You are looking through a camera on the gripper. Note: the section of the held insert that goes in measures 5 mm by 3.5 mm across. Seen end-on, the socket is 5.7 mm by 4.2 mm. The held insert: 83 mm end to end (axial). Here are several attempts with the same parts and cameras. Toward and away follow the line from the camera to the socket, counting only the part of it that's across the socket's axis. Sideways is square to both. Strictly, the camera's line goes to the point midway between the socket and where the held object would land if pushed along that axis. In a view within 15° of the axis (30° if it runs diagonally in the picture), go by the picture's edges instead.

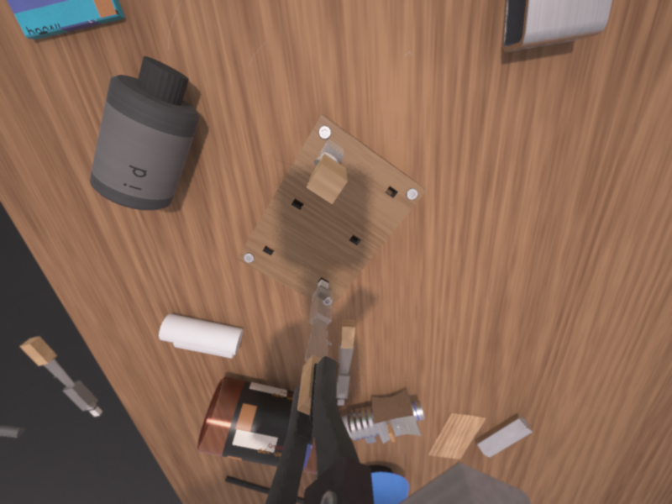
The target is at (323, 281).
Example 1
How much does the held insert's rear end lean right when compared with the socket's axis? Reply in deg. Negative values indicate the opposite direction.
0
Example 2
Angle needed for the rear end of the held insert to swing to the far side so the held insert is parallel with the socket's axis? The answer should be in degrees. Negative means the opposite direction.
0
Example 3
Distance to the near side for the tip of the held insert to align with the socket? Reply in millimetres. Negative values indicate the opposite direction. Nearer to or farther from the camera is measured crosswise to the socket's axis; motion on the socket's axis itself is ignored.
0.0

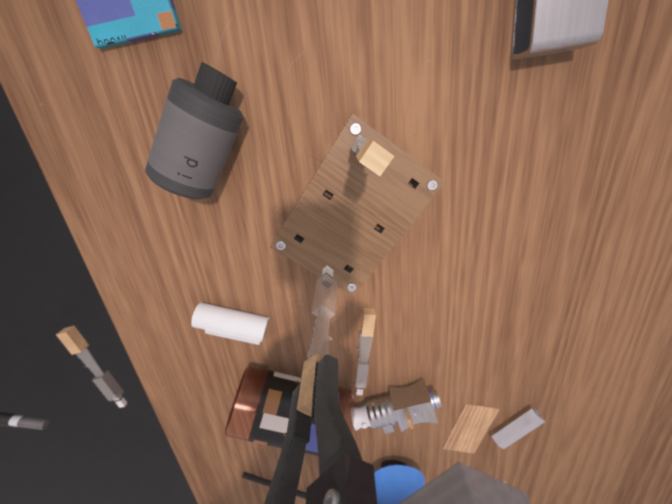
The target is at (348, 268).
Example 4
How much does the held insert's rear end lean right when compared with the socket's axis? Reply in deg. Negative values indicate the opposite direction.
-3
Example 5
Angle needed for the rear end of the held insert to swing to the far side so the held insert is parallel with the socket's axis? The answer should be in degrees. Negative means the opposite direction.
-11
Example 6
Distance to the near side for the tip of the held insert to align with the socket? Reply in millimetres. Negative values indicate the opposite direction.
-9.1

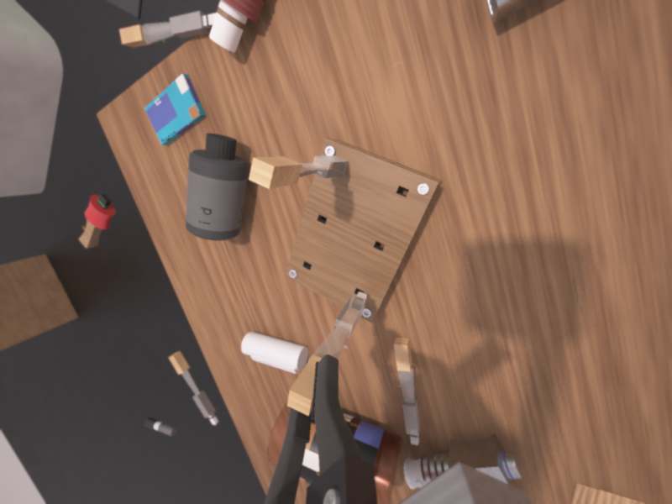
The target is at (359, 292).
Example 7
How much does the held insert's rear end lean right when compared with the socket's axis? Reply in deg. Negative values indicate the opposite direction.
3
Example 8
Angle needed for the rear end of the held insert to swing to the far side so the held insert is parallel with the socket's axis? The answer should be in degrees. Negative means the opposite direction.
-1
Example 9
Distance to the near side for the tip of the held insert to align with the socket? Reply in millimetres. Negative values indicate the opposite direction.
-2.8

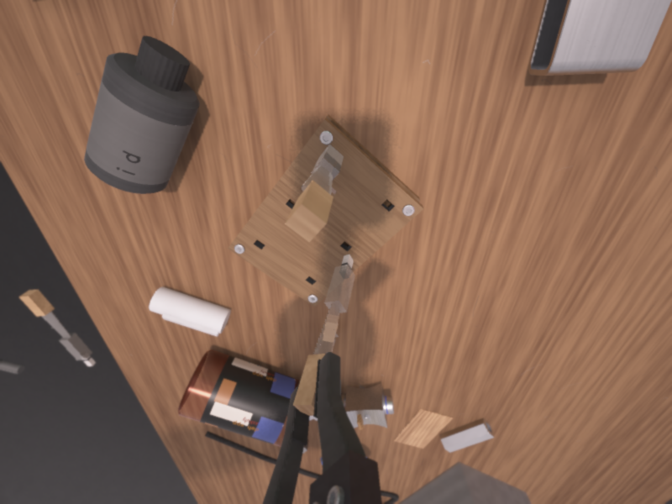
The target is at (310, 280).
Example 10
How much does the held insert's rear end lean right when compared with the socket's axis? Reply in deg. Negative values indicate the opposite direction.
-6
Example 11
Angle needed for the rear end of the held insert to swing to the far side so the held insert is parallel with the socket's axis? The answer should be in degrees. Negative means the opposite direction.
-10
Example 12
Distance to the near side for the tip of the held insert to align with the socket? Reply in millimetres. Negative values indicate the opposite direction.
-23.6

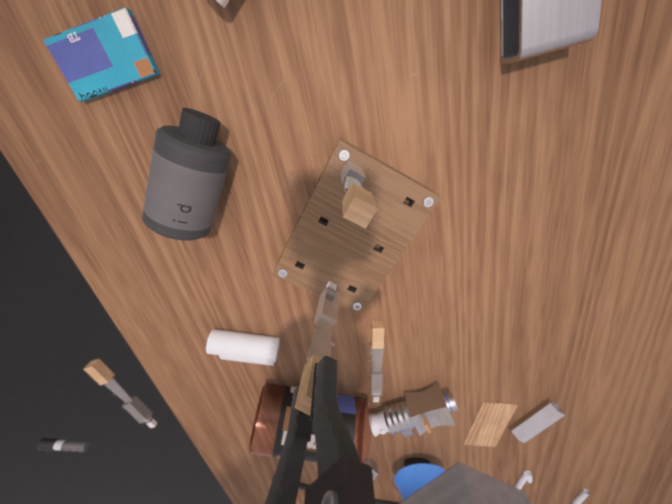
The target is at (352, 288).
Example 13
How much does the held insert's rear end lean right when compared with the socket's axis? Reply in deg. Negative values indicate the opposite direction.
-4
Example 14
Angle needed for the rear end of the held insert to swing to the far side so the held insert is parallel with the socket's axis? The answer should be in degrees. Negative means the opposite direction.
1
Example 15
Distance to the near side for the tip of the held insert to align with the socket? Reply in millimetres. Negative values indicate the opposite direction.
-11.3

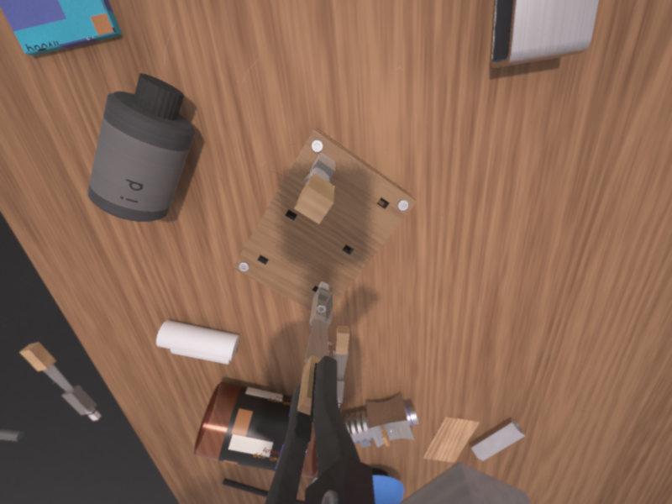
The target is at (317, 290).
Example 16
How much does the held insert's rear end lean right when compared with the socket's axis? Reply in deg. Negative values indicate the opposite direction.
0
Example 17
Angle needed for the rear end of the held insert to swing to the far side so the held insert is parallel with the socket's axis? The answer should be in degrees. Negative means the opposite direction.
1
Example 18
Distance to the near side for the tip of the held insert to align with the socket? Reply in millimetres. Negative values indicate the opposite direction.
-5.4

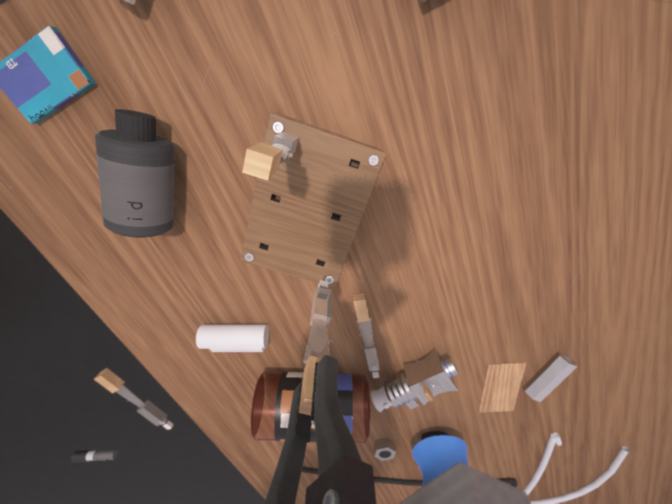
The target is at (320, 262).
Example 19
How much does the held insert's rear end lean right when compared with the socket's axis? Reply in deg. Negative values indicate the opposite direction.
0
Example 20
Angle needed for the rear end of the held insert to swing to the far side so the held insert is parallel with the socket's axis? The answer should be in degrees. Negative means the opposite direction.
0
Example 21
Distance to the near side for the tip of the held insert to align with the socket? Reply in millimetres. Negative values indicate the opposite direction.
3.2

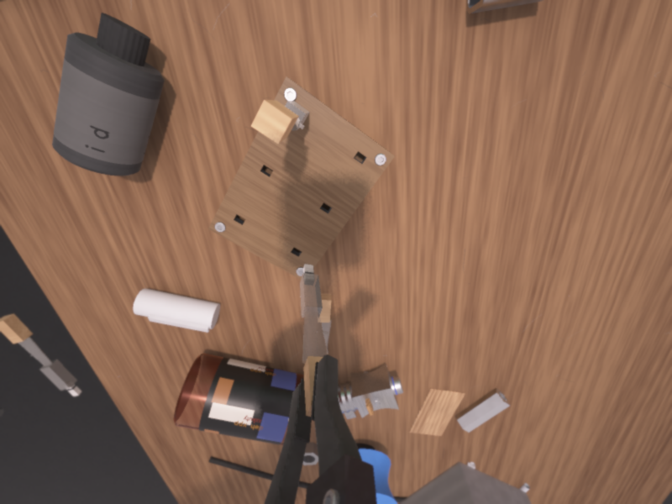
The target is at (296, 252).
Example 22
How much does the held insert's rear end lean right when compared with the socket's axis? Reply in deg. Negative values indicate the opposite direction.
9
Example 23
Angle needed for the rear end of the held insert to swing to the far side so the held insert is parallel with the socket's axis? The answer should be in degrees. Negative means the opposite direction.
-8
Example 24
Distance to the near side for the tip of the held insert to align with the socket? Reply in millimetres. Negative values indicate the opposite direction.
2.2
